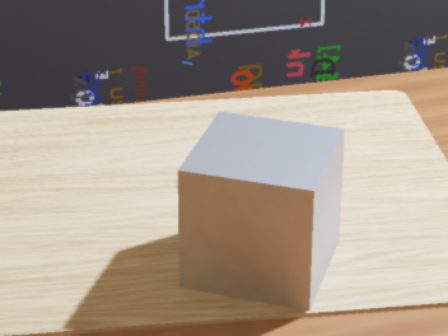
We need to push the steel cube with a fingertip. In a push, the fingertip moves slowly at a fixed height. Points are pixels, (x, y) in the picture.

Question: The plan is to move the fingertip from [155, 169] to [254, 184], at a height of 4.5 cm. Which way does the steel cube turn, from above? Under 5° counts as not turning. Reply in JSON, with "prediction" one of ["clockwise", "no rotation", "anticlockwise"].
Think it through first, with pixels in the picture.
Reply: In the picture, it goes mostly right.
The center of mass is at [262, 207]. Projected to the push's height, it's at [263, 175].
The push's line passes below the center of mass.
Pushing right, below the center of mass, turns it counterclockwise.
Answer: {"prediction": "anticlockwise"}
